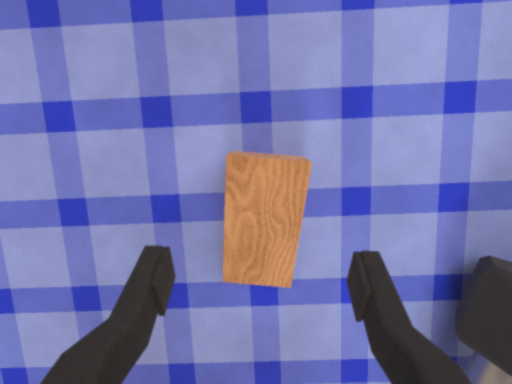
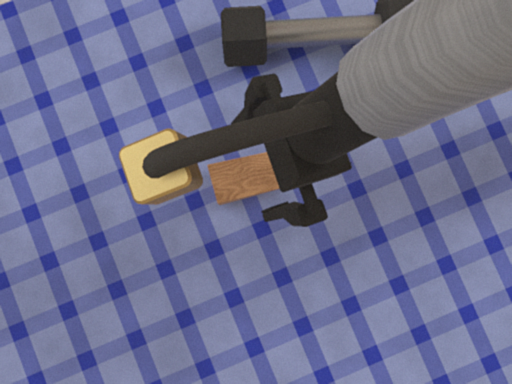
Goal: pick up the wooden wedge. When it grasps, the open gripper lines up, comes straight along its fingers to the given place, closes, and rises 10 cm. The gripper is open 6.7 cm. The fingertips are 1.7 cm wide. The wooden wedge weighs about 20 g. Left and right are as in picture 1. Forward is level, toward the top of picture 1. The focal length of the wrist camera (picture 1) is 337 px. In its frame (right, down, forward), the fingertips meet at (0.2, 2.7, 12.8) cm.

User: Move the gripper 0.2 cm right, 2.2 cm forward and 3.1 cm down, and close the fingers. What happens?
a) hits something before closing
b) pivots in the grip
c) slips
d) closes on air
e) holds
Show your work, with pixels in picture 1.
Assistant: Open fingertips: (193, 190) and (339, 194)
Their height above the table: 0.9 cm
Way in: clear.
The fingers overlap it by 1.1 cm from their tips.
Width at the pads: 3.5 cm
Once gripped, the pads press on it head-on.
Weight: about 20 g
Center of mass: (263, 207)
The pads can hold that.
Answer: e
